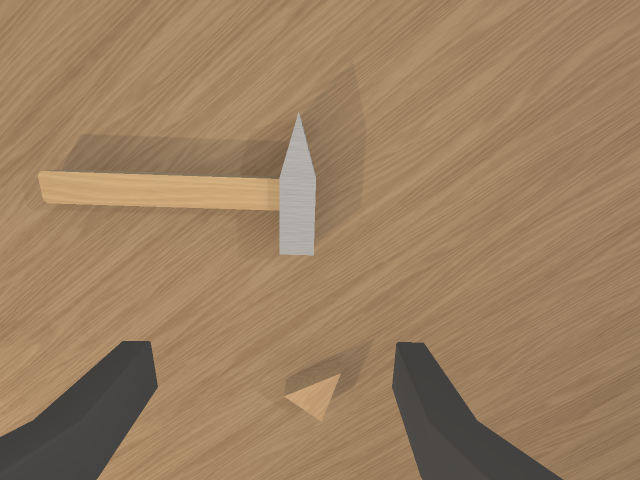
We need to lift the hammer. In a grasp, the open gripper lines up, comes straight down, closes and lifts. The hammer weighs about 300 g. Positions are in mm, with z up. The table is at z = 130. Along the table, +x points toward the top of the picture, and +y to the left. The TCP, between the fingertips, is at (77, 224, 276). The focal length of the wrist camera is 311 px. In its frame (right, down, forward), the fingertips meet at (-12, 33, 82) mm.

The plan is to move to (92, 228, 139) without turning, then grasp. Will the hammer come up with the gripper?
No

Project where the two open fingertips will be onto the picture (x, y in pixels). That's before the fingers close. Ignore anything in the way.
(246, 209) and (339, 210)

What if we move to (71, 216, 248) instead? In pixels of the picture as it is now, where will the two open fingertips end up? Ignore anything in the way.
(217, 324) and (395, 325)

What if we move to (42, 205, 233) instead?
(260, 364) and (406, 365)
